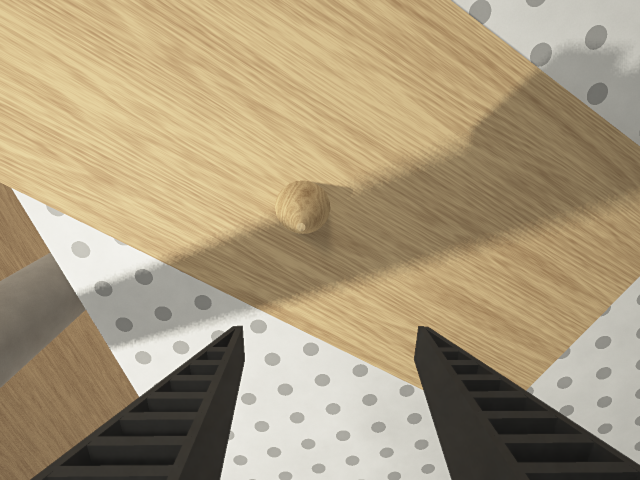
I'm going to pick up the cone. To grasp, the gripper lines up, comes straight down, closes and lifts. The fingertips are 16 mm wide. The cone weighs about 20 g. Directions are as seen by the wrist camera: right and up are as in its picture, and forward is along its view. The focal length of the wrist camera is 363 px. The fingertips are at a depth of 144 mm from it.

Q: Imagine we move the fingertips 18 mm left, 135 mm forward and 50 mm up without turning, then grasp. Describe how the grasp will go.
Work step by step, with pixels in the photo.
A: Open fingertips: (257, 227) and (346, 228)
Their height above the table: 33 mm
Way in: clear.
The fingers overlap it by 18 mm from their tips.
Width at the pads: 19 mm
Once gripped, the pads press on it about 20° from head-on.
Weight: about 20 g
Center of mass: (302, 212), 4 mm horizontally from the middle of where it's gripped
The pads can hold that.
Answer: It's held firmly, and lifts cleanly.

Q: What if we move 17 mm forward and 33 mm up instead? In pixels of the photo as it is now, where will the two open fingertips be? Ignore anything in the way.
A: (252, 256) and (405, 257)

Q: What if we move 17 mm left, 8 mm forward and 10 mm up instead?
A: (207, 314) and (370, 315)
